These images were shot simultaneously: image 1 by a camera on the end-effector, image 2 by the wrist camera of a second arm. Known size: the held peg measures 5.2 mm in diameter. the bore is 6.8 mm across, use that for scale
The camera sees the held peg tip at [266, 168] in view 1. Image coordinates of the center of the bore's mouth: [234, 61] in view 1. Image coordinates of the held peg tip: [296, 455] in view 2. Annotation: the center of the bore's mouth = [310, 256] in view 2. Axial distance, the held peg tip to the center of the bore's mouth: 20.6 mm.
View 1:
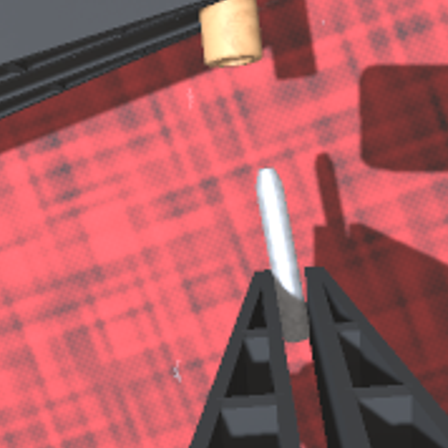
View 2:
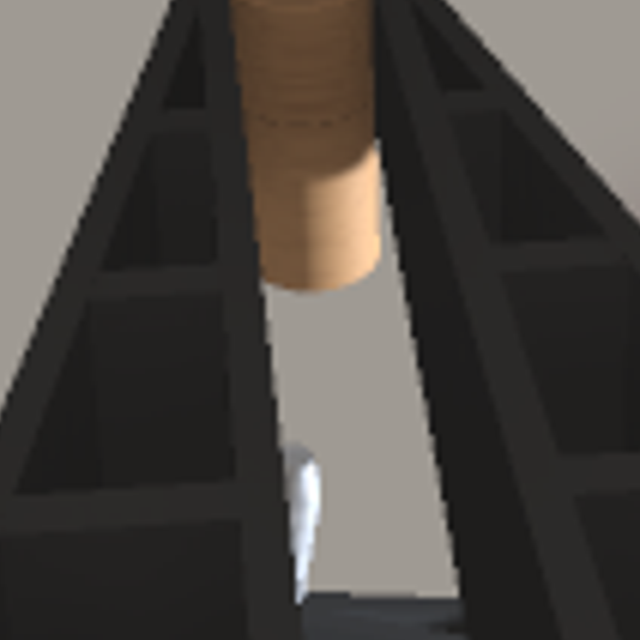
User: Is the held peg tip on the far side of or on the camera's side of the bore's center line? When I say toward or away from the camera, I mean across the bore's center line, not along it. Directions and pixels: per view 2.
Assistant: far side

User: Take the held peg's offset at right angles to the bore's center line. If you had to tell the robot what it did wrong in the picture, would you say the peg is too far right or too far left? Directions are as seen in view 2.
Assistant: I'd say it's too far left.

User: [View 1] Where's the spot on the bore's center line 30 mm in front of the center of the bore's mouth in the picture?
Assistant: [251, 221]

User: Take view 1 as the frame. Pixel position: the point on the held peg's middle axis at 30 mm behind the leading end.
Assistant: [295, 325]

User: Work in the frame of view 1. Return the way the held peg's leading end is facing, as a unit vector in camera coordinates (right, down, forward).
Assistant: [-0.18, -0.98, -0.02]

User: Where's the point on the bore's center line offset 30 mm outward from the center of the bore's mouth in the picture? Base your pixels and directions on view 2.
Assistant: [325, 581]

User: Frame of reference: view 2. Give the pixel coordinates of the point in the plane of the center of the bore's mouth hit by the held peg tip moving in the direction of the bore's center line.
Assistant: [286, 233]

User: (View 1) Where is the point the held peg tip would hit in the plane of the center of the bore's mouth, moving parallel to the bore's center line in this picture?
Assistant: [253, 60]

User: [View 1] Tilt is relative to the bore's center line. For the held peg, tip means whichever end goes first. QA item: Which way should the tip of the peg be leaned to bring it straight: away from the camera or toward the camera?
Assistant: The tip should be leaned 10° away from the camera.

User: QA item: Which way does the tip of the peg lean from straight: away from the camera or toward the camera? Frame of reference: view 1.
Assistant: The tip leans 10° toward the camera.

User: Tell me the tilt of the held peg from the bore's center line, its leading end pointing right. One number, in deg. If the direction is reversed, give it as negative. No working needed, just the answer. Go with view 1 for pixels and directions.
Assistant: -4

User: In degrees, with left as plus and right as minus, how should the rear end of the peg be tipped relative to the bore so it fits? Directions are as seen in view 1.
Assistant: +4°
